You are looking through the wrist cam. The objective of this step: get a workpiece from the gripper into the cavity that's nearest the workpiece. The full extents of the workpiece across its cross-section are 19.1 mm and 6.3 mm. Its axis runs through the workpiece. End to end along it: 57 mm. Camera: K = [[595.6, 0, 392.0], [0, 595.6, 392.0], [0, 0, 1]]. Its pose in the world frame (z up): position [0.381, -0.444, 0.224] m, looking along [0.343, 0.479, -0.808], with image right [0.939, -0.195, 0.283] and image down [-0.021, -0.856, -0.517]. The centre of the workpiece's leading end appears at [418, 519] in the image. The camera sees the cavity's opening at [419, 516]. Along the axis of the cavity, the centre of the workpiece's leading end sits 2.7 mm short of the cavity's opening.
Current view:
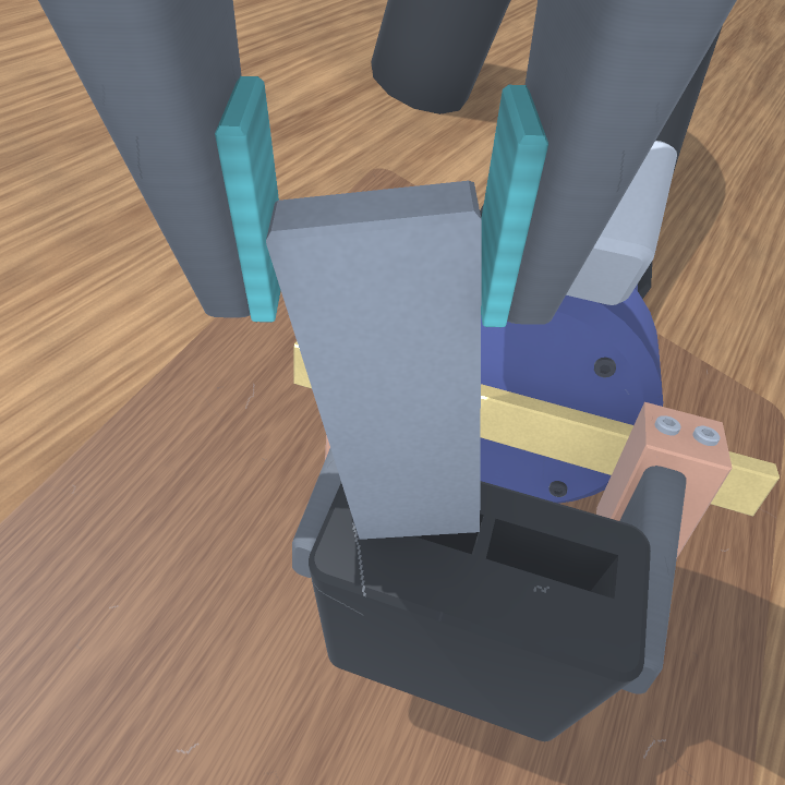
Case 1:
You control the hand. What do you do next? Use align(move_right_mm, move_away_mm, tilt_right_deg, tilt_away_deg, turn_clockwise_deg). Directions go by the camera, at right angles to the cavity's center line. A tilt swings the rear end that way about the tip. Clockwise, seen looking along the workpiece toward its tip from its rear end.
align(0.1, 2.0, 8, -1, 19)

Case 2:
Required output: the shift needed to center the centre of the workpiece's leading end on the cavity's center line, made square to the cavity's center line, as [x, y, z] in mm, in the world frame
[0.8, 1.8, -0.1]

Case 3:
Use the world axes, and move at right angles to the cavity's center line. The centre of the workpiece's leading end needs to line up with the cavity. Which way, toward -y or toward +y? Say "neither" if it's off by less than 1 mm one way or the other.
+y

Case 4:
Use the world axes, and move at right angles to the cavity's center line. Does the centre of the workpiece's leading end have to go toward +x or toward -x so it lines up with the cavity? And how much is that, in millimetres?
+x, 0.8 mm

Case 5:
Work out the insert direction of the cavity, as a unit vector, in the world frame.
[0.23, -0.16, -0.96]

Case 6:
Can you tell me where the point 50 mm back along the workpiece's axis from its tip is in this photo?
[381, 270]

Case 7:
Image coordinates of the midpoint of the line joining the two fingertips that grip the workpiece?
[379, 294]

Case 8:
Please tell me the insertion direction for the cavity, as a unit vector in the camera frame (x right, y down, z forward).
[-0.02, 0.62, 0.78]

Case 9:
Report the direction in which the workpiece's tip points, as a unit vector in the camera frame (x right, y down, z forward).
[0.11, 0.66, 0.75]

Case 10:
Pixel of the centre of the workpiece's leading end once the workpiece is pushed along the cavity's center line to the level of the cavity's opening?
[417, 527]
